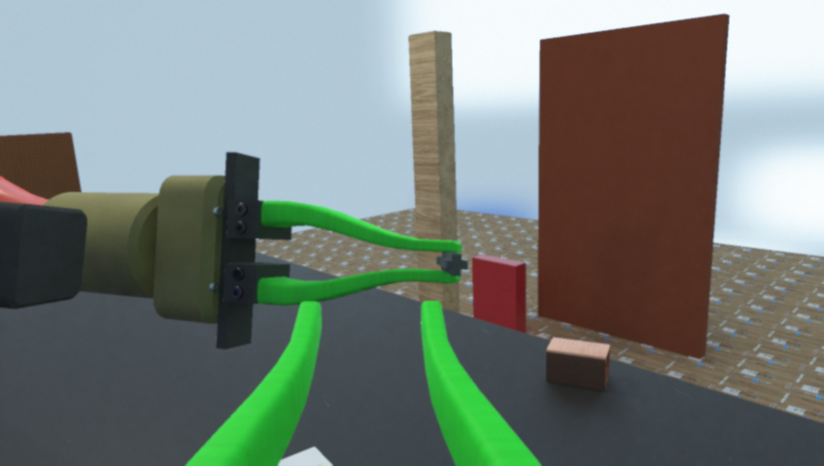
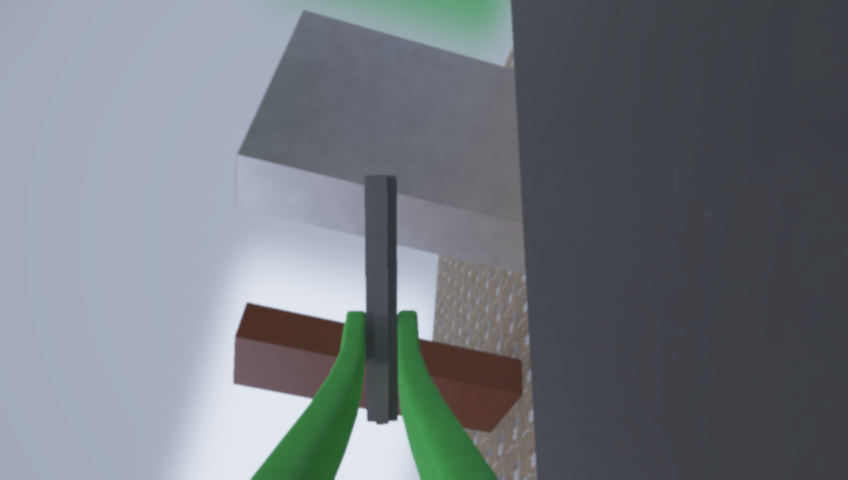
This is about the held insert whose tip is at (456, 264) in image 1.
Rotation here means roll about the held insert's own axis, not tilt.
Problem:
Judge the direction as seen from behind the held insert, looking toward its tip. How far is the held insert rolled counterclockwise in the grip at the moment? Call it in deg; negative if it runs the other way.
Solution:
0
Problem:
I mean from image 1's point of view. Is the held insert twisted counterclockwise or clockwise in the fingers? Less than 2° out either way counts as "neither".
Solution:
neither
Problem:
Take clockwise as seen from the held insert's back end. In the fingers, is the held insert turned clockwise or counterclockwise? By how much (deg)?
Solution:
0°
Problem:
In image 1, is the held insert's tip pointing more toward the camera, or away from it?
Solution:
toward
